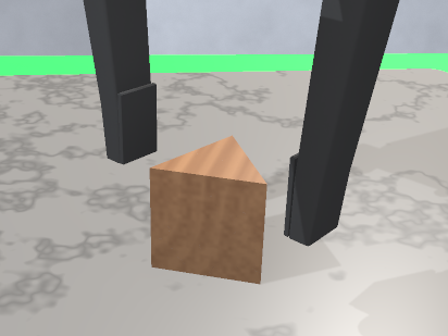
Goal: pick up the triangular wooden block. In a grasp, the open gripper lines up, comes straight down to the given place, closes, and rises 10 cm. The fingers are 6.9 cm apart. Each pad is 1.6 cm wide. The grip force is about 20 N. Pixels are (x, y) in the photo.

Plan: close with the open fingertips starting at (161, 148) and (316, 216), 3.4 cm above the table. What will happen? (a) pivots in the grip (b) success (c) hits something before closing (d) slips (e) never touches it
b
